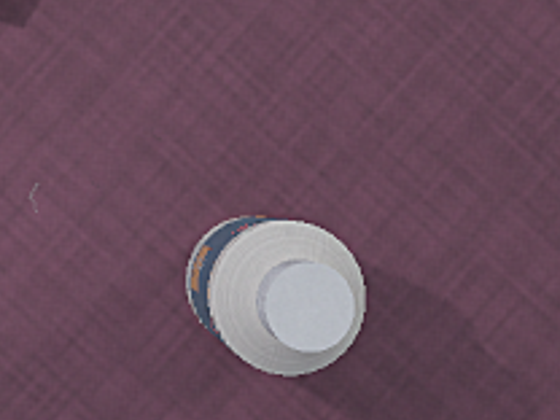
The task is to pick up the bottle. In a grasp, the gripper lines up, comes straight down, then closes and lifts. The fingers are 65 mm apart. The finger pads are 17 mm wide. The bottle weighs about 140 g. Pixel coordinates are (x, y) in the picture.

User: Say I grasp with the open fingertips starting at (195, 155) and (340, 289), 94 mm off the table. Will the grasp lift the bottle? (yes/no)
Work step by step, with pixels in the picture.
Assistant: Way in: a finger hits the bottle at (353, 298).
Answer: no
